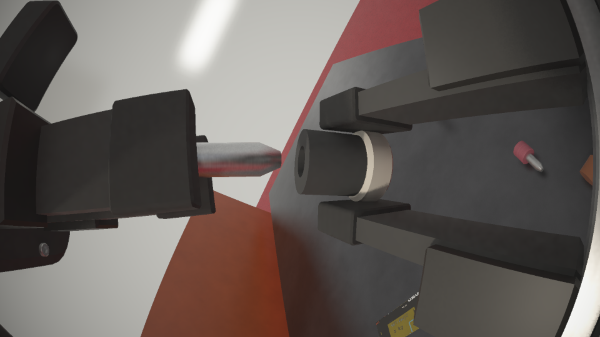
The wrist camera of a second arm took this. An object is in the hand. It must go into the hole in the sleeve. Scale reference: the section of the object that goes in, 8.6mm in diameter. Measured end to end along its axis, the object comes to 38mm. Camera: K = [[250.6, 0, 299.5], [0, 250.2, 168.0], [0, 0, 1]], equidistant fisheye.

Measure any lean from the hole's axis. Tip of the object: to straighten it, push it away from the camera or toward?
Toward

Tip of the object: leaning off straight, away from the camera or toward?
Away

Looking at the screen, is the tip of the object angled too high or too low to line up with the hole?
Too high

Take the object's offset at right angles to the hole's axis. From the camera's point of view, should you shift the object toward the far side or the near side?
The far side

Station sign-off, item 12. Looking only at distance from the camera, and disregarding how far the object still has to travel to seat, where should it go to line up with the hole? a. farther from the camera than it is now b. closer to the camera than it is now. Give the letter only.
a
